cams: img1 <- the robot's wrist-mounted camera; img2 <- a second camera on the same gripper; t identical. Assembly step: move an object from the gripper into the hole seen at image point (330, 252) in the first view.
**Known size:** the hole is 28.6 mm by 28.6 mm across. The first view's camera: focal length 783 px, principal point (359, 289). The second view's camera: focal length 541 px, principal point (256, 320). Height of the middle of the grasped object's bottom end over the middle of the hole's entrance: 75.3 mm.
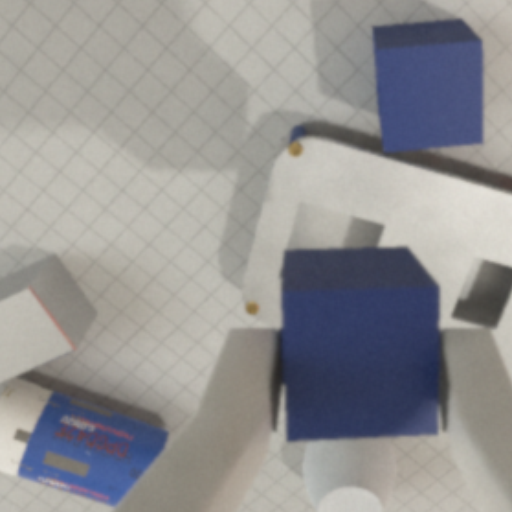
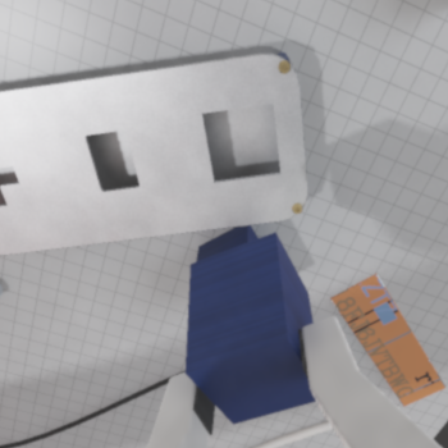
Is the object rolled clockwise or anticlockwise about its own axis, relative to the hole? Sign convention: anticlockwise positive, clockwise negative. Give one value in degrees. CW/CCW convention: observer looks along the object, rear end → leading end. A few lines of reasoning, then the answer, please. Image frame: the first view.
Across its leading end, its midline runs from (285, 310) to (407, 306)
Matched to the hole, that would run from (287, 292) to (404, 323)
So it's rolled about 17° anticlockwise
Answer: 17

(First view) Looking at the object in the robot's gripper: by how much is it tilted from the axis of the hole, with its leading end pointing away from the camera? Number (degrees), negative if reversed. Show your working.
Leading end at (347, 308)
30 mm back along its center line: (357, 346)
If it were straight, that would be at (347, 380)
The difference has a component of 30.9 px nearer to the camera
At about 4.37 px/mm, that's 30.9 / 4.37 = 7.1 mm
Its rear end leans asin(7.1 / 30) = 14° that way, so its leading end points further from the camera
Answer: 14

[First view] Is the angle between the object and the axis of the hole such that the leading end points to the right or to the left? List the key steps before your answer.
Leading end at (347, 308)
30 mm back along its center line: (357, 346)
If it were straight, that would be at (347, 380)
The difference has a component of 8.7 px to the right
At about 5.12 px/mm, that's 8.7 / 5.12 = 1.7 mm
Its rear end leans asin(1.7 / 30) = 3° that way, so its leading end points to the left
Answer: Left

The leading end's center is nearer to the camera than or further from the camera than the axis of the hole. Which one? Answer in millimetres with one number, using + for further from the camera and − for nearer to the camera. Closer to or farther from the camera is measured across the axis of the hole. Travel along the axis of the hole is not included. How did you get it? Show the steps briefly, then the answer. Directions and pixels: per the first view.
The first view: leading end at (347, 308), hole at (330, 252)
The second view: leading end at (251, 279), hole at (242, 144)
Let g be the gap along the axis, d the offset away from the first view's camera, and s the offset to the right in the first view
s ≈ 4.6 mm
In the first view it looks 12.6 mm out along the axis: 0.41 g + 0.91 d - 0.02 s = 12.6
In the second view it looks 40.1 mm out along the axis: 0.28 g - 0.86 d + 0.42 s = 40.1
Solving: g = 75.2 mm, d = -19.9 mm
Answer: -19.9
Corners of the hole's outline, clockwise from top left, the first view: (299, 201), (385, 225), (359, 300), (277, 279)
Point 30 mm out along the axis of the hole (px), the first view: (329, 294)
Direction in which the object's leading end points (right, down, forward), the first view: [-0.08, -0.23, 0.97]
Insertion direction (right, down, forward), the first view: [-0.02, -0.45, 0.89]
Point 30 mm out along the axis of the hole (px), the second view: (241, 169)
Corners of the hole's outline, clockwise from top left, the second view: (201, 113), (273, 103), (280, 174), (214, 182)
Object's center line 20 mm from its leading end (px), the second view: (254, 326)
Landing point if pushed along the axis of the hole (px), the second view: (251, 191)
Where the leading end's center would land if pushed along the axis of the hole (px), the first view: (345, 195)

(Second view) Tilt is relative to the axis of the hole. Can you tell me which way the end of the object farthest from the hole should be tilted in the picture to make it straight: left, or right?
Left

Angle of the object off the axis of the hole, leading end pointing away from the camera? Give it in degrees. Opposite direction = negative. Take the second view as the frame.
-14

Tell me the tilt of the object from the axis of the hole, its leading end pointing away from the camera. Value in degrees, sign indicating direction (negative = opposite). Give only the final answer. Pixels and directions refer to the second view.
-14
